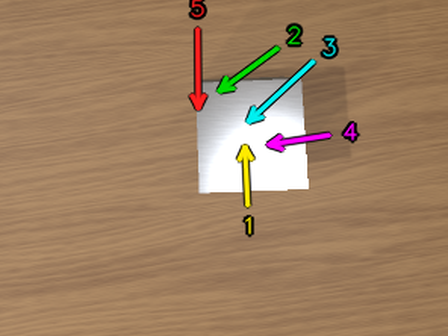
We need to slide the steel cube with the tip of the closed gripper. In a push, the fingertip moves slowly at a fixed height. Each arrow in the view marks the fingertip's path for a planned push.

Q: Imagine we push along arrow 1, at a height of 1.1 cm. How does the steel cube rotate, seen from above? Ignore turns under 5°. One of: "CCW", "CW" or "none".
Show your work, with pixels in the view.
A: The push goes from (247, 205) to (245, 147).
In the view, it goes mostly up.
The center of mass is at (246, 127). Projected to the push's height, it's at (243, 124).
The push's line passes through the center of mass.
Pushing up, through the center of mass, slides it with almost no turn.
Answer: none
